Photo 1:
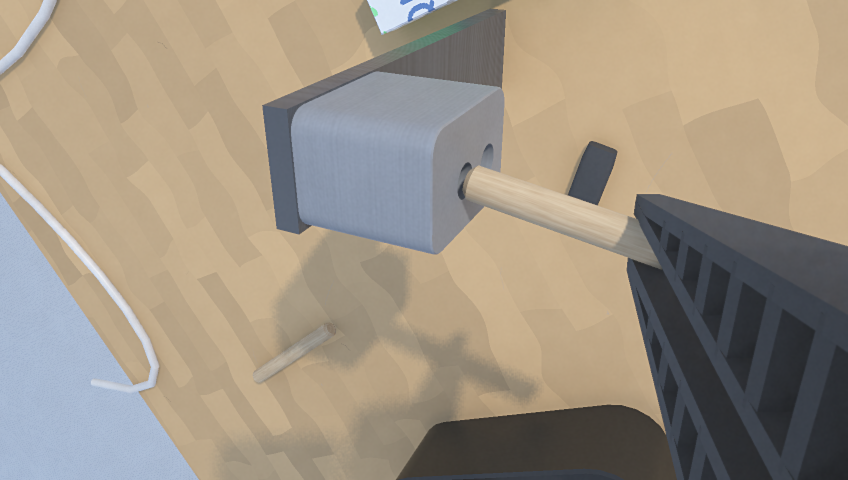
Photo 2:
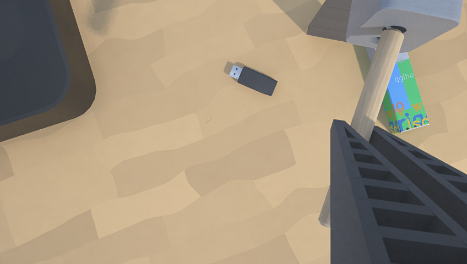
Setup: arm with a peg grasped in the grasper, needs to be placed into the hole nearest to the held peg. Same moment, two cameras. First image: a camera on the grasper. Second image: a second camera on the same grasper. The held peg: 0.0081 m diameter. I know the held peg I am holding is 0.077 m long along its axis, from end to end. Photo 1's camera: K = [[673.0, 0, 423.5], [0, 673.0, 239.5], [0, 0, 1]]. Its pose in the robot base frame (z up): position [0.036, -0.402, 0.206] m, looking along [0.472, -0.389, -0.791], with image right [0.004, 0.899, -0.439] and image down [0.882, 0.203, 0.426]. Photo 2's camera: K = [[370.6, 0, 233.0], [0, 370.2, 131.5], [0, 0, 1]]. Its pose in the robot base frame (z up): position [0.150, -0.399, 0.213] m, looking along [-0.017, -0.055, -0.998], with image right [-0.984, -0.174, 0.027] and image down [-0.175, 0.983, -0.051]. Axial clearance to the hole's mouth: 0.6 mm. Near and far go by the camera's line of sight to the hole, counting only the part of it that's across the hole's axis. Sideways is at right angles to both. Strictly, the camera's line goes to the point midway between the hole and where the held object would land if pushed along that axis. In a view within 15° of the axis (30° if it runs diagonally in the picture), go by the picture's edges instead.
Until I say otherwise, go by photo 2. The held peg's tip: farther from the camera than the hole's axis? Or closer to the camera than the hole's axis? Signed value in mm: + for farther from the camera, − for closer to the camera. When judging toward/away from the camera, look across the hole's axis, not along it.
0.2
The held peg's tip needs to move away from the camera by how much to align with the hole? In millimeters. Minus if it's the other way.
-0.2
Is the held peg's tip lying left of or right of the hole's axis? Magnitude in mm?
0.0 mm
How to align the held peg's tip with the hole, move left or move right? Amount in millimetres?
0.0 mm
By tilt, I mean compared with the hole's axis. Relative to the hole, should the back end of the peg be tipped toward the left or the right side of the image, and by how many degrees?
Toward the right side, 9 degrees
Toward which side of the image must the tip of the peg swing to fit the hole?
Left
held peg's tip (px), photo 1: [467, 181]
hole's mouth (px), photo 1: [465, 181]
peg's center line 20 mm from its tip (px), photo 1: [553, 210]
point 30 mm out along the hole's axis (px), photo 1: [600, 206]
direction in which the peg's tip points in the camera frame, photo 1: [-0.89, -0.34, 0.30]
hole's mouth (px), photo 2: [394, 29]
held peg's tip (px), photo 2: [394, 31]
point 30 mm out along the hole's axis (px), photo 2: [381, 108]
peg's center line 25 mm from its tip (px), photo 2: [372, 94]
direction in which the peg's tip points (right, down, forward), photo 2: [0.34, -0.94, 0.05]
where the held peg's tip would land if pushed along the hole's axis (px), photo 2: [394, 30]
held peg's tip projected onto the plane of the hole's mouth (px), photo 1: [465, 180]
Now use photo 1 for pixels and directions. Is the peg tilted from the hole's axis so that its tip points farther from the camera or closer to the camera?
closer
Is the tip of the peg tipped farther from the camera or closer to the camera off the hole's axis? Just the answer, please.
closer
